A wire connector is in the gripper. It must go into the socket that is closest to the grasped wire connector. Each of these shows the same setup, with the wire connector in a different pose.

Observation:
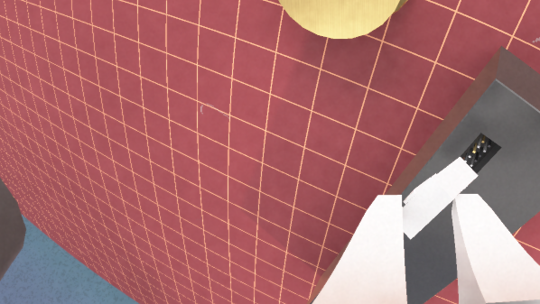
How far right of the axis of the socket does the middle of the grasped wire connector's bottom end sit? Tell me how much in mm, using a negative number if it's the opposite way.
-4.8
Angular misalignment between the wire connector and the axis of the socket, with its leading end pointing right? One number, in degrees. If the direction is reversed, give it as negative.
20
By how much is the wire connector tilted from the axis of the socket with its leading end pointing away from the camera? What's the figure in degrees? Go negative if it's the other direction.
5
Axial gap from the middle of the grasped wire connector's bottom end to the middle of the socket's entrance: 14.2 mm

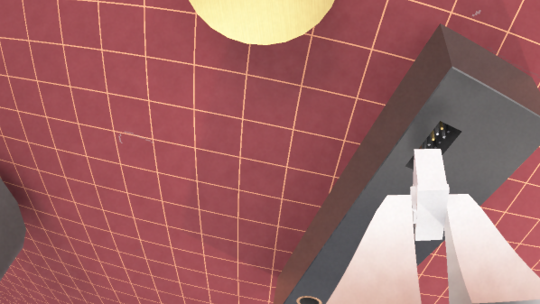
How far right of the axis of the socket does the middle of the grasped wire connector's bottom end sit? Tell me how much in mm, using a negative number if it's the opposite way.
-3.0
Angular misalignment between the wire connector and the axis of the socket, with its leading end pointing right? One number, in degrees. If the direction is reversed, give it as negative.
-1
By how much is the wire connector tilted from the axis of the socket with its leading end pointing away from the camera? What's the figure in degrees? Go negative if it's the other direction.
-3
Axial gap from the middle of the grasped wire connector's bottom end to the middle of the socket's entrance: 11.4 mm

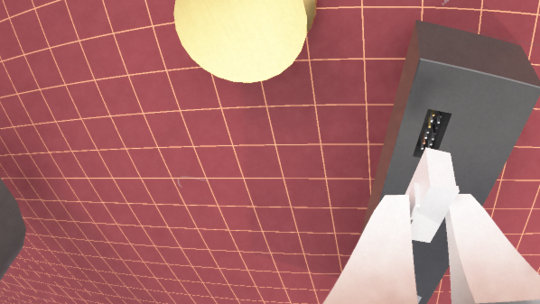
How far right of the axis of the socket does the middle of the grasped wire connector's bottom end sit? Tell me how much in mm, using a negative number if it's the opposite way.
-2.8
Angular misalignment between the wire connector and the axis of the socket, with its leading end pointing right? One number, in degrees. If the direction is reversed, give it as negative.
-1
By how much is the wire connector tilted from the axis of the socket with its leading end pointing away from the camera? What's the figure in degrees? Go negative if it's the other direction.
1
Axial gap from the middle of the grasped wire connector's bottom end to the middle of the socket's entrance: 22.2 mm

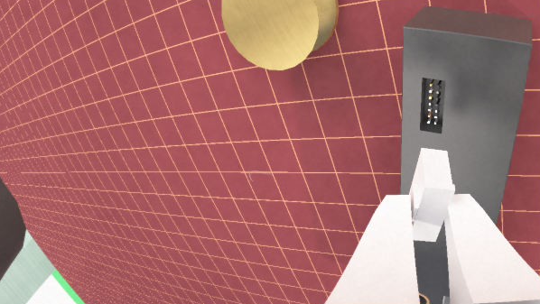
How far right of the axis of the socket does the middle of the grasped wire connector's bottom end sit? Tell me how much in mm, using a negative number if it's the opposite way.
7.2
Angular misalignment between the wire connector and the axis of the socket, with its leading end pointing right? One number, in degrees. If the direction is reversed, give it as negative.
-19
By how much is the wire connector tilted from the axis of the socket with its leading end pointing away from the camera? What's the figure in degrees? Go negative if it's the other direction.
-1
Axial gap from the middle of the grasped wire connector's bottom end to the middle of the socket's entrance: 30.3 mm

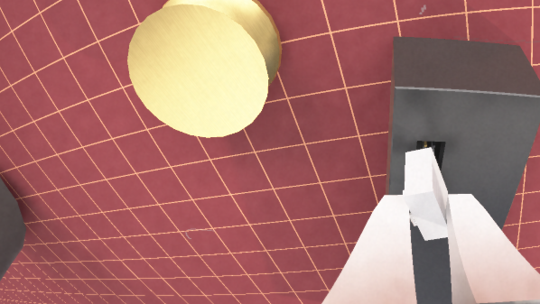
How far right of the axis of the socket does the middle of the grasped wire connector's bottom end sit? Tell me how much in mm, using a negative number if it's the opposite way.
-0.1
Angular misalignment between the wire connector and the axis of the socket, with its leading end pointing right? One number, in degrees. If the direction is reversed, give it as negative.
3
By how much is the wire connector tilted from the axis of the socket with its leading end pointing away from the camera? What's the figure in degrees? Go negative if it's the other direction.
-5
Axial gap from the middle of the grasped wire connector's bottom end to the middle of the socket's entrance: 1.6 mm

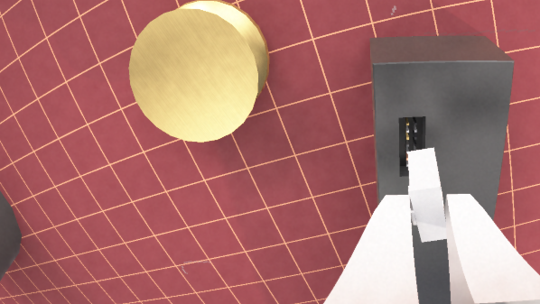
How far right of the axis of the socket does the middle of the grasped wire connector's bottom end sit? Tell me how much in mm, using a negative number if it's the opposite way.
2.0
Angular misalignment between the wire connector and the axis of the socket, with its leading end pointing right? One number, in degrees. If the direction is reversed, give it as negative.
6
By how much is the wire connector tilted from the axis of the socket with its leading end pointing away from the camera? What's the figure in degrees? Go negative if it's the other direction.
-10
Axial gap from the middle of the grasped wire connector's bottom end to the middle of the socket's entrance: 9.9 mm

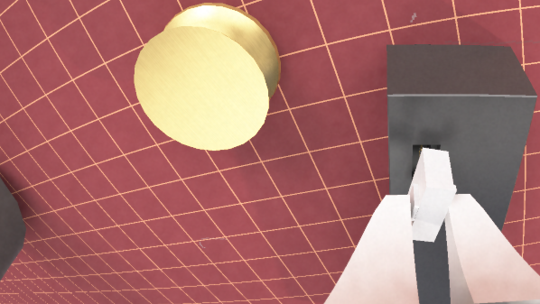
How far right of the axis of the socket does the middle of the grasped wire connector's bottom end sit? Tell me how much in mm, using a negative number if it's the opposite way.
0.3
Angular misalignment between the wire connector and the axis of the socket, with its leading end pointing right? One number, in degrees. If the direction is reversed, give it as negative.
0
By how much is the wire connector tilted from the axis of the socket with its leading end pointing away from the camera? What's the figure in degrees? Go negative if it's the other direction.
0
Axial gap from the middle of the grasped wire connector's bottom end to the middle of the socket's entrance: 4.4 mm

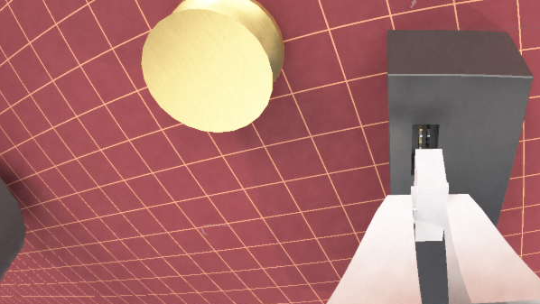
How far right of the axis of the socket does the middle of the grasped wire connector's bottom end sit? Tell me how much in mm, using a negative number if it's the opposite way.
0.0
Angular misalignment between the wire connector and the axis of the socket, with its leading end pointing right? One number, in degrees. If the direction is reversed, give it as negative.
0
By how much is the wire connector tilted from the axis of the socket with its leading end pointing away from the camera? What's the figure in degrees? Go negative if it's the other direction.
0
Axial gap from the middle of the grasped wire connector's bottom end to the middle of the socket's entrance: 10.9 mm
